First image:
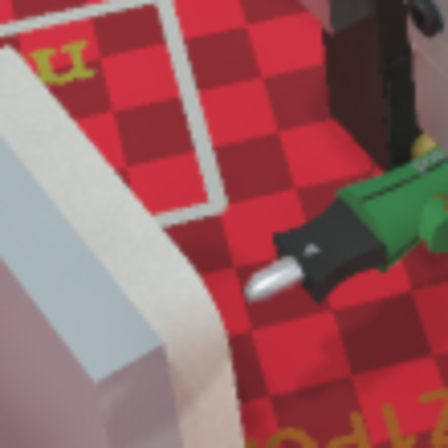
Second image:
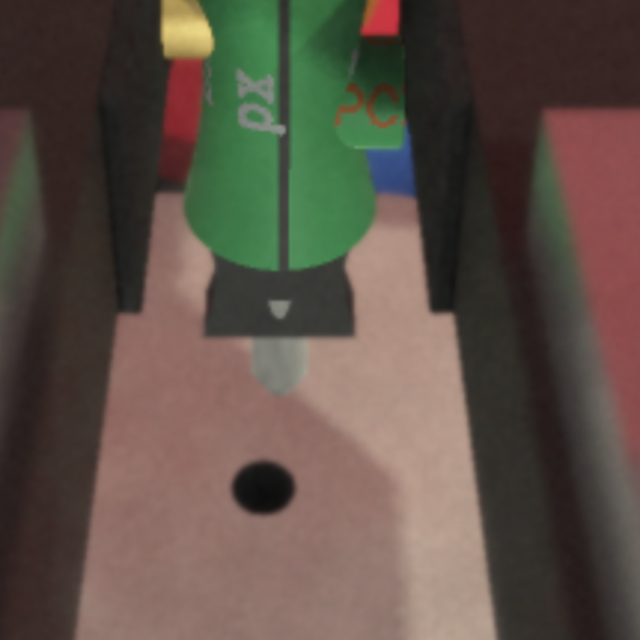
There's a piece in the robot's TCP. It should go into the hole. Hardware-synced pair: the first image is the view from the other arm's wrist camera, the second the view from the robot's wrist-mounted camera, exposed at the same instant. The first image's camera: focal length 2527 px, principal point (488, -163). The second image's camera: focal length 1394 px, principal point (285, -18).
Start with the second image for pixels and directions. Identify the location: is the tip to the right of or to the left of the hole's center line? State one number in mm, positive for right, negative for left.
1.1

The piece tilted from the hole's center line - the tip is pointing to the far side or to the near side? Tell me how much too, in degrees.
Far side, 0.1 deg

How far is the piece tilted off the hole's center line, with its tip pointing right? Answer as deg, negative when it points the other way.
-0.1

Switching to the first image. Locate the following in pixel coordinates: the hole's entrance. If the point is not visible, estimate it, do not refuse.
(164, 334)

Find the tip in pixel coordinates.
(247, 296)

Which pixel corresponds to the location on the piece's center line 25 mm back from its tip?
(424, 195)

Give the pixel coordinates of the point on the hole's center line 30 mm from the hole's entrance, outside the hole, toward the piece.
(380, 210)

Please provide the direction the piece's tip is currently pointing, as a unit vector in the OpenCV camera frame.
[-0.81, 0.41, -0.42]

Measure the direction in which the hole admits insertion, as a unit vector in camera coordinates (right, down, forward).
[-0.81, 0.41, -0.42]

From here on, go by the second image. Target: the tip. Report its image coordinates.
(279, 384)

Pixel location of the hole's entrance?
(263, 487)

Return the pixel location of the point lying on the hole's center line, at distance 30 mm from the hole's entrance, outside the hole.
(259, 156)

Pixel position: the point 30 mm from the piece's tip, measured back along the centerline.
(280, 5)

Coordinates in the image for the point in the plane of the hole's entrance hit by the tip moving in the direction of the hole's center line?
(279, 486)

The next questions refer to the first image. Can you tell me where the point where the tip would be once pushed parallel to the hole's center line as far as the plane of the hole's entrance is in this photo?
(169, 341)

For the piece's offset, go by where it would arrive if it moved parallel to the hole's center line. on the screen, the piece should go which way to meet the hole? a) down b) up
b

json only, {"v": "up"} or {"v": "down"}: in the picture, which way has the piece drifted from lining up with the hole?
{"v": "down"}
